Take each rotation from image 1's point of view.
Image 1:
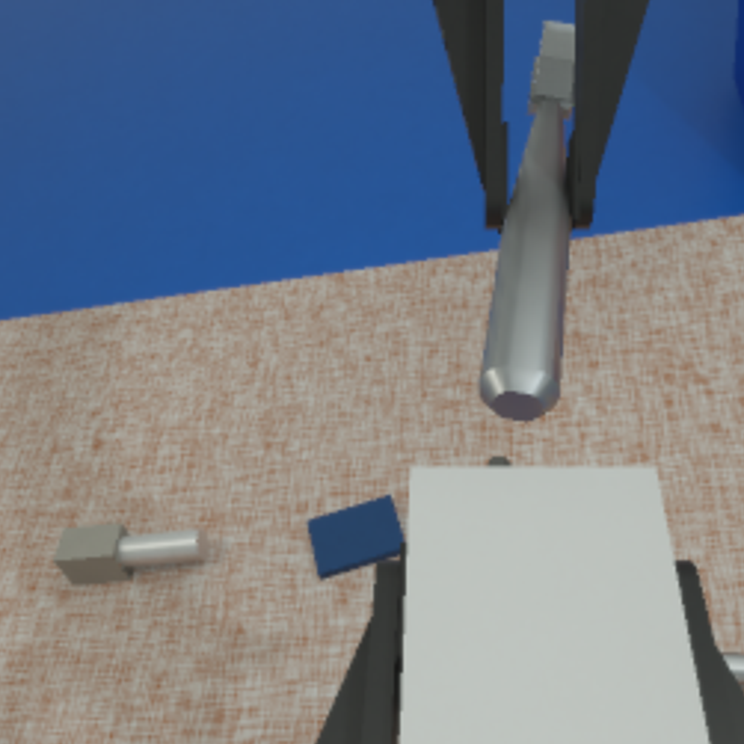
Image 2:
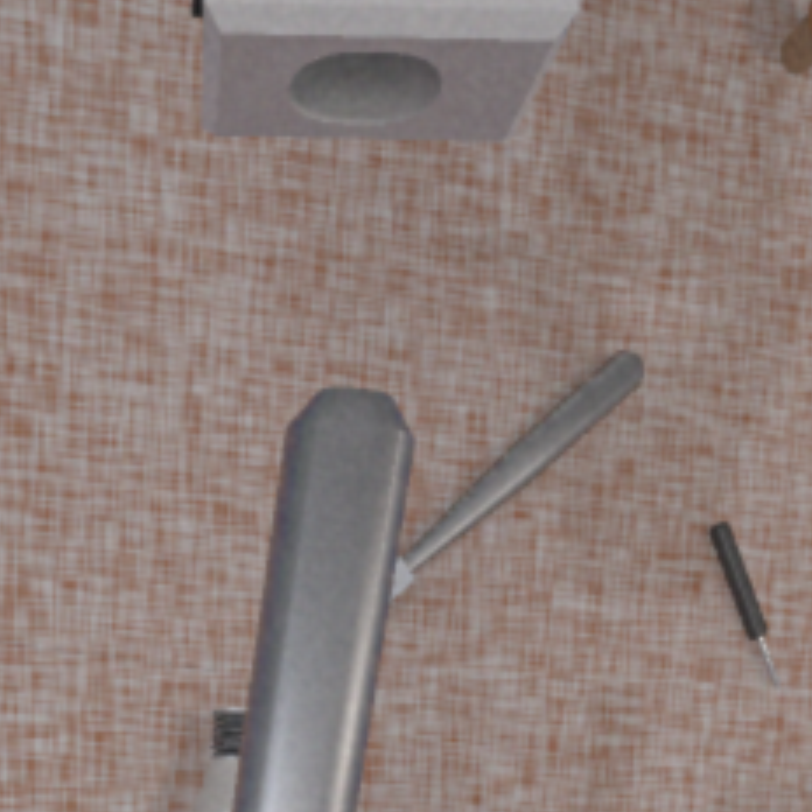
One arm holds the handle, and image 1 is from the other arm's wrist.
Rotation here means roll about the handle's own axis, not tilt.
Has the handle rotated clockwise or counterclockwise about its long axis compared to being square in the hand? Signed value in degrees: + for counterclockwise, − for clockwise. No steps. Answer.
-6
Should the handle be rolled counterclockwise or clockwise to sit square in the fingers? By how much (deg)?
counterclockwise, 6 deg
